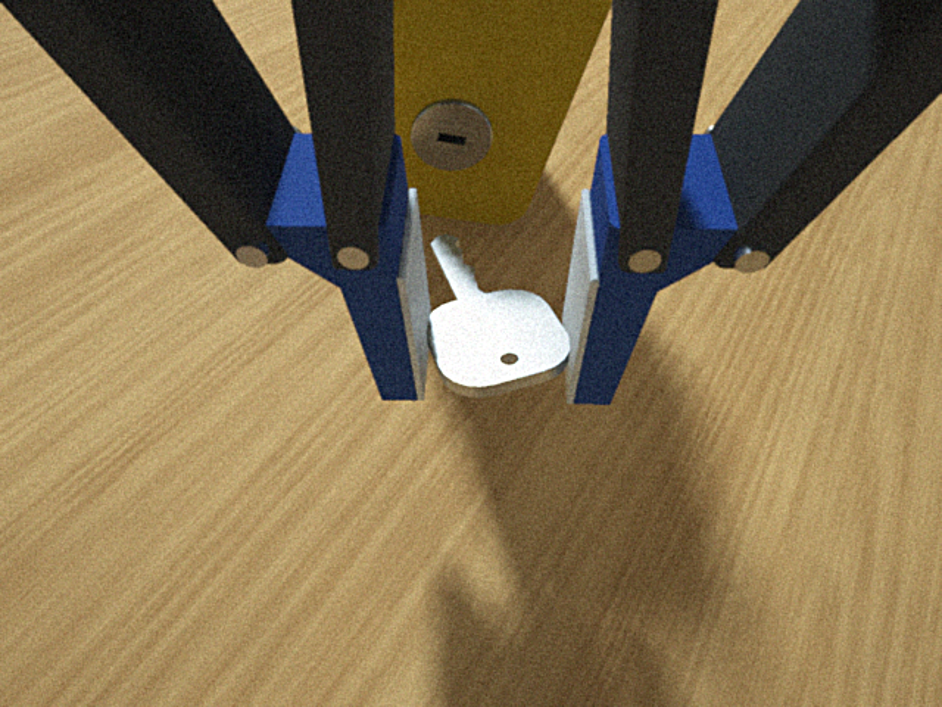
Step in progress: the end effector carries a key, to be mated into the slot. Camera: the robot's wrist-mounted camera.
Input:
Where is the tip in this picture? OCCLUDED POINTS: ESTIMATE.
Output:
[442, 238]

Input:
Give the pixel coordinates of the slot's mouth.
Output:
[451, 139]

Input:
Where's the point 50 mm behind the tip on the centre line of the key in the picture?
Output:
[509, 364]

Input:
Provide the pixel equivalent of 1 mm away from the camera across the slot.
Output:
2.9

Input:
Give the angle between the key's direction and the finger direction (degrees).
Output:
78 degrees

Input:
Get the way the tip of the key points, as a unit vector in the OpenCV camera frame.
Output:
[-0.29, -0.63, 0.72]

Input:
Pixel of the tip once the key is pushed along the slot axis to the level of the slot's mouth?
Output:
[441, 142]

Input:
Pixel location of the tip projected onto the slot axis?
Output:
[454, 235]

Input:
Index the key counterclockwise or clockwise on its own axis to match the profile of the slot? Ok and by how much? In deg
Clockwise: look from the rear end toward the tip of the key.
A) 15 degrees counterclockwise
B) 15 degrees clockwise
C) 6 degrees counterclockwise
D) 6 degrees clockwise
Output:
B

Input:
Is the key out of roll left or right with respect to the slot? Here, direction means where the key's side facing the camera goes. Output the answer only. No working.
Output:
left

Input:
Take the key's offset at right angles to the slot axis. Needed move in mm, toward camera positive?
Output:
1 mm

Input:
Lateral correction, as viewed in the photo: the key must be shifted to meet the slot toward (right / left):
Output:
Right

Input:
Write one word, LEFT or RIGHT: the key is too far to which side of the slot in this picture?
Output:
LEFT

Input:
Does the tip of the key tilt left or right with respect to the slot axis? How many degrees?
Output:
left, 15 degrees

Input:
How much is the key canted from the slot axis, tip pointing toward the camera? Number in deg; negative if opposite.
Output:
-15

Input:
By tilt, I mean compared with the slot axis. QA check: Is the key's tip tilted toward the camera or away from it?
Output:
The tip is tilted 15° away from the camera.
